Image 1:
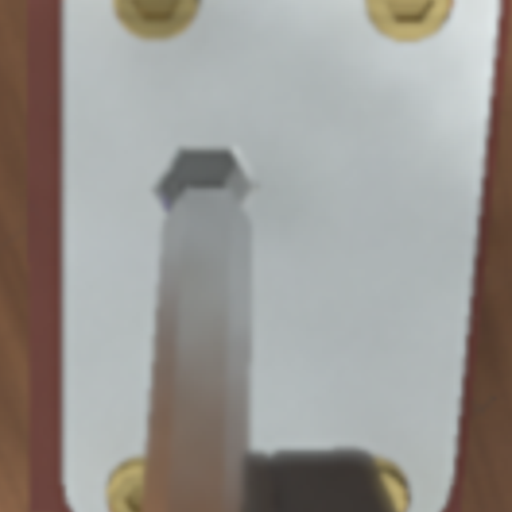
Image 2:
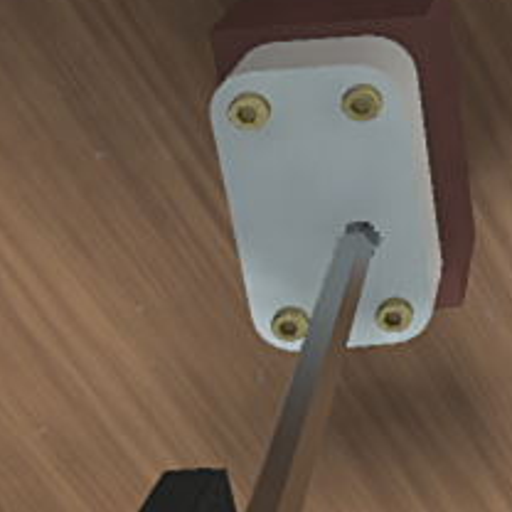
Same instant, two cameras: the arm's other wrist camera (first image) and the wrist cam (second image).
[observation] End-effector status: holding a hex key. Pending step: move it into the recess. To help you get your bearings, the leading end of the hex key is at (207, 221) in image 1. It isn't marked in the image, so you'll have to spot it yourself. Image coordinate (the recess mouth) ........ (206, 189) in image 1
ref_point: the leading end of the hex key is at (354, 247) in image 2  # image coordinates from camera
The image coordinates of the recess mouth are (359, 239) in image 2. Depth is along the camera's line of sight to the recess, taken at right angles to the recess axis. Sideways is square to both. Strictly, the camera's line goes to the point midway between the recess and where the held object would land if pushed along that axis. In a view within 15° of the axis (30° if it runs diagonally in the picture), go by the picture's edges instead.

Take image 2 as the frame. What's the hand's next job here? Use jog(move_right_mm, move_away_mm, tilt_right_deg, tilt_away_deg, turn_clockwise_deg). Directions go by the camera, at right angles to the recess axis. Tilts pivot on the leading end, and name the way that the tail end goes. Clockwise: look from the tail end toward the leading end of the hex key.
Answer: jog(0.4, 0.8, -2, 3, 0)
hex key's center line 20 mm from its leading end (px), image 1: (200, 381)
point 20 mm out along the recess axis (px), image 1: (220, 335)
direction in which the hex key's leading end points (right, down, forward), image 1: [0.06, -0.58, 0.82]
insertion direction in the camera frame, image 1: [0.00, -0.55, 0.83]
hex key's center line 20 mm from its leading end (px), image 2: (323, 346)
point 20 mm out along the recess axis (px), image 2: (322, 340)
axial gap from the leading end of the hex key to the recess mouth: 3 mm
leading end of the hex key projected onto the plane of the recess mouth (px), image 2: (359, 234)
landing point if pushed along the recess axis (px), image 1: (205, 201)
